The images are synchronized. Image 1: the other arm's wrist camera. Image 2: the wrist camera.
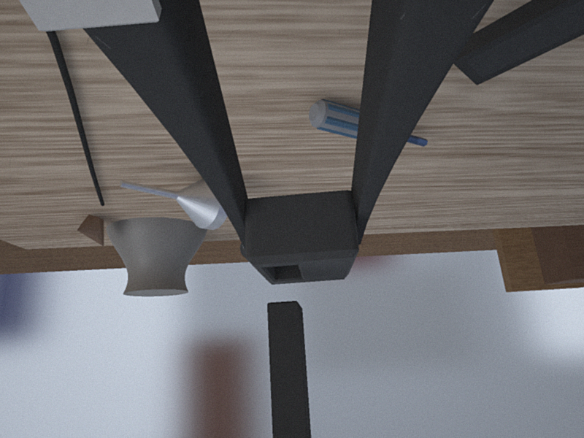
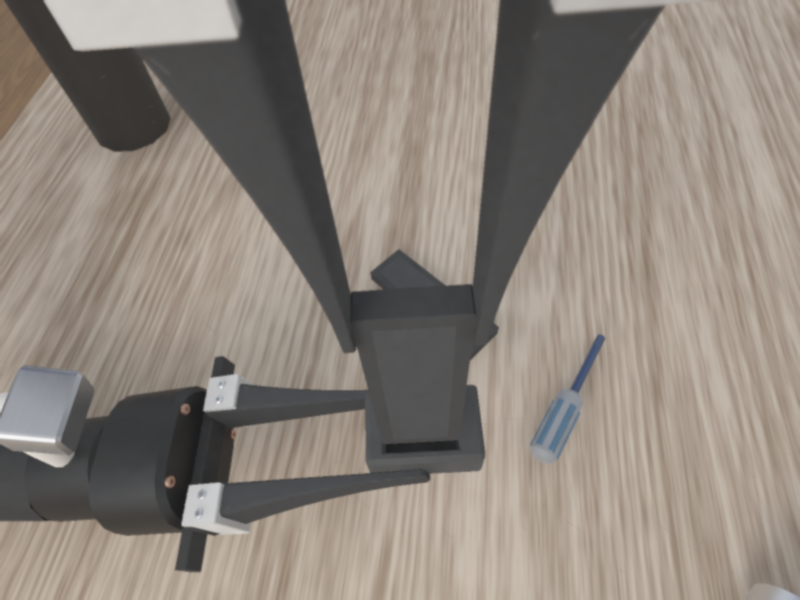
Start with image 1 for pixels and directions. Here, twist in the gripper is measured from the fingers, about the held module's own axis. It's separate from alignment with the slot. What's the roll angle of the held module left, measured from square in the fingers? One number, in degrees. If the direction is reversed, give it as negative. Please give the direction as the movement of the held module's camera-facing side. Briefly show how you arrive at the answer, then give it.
Across its tip, its midline runs from (274, 306) to (299, 304)
Square in the fingers, that would run from (274, 306) to (299, 304)
So it's rolled about 0°
=> 0
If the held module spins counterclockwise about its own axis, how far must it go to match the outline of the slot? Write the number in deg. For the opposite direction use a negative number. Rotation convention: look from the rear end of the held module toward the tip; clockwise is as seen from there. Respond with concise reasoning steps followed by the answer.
Across its tip, its midline runs from (274, 306) to (299, 304)
Matched to the slot, that would run from (274, 306) to (299, 304)
So it's rolled about 0°
=> 0
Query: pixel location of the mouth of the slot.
(285, 274)
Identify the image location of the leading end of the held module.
(286, 305)
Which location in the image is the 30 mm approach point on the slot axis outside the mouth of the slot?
(290, 368)
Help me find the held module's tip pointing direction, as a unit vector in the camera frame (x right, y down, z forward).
[-0.06, -0.95, 0.30]
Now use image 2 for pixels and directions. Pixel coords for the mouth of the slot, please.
(420, 438)
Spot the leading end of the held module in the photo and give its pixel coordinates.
(420, 430)
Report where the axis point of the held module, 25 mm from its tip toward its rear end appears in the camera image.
(418, 408)
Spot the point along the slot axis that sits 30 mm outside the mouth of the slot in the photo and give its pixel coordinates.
(419, 413)
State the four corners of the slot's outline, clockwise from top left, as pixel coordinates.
(382, 428), (457, 424), (459, 449), (383, 453)
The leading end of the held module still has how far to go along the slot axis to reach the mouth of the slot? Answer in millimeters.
10.4 mm
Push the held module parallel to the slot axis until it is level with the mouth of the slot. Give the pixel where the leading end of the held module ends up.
(420, 438)
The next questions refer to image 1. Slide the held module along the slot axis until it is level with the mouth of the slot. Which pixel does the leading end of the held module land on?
(284, 274)
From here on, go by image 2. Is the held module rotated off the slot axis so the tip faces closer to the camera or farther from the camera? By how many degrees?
0 degrees
